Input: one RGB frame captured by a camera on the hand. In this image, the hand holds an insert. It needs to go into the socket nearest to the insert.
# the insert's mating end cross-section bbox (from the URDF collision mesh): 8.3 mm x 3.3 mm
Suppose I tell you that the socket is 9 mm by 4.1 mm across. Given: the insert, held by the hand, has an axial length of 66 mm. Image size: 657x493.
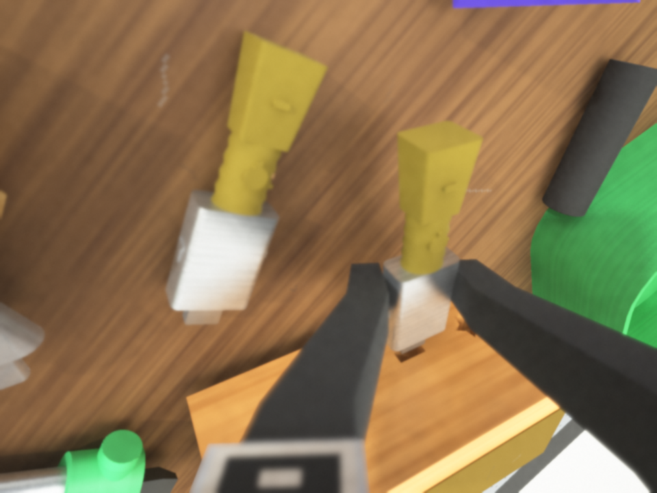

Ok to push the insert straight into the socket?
Yes. It's lined up and straight, so slide it straight in.
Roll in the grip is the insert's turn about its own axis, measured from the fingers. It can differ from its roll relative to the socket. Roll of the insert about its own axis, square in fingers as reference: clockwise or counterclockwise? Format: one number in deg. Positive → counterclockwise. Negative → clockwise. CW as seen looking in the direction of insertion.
26.2
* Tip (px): [409, 345]
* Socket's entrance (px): [409, 352]
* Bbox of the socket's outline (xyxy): [393, 341, 425, 363]
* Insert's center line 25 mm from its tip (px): [418, 284]
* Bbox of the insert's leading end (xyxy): [396, 336, 423, 354]
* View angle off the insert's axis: 39.4°
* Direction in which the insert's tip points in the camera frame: [0.02, 0.79, 0.61]
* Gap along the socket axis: 3 mm
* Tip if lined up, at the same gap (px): [410, 345]
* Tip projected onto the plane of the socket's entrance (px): [409, 352]
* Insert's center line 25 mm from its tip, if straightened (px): [417, 284]
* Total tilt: 0.6°
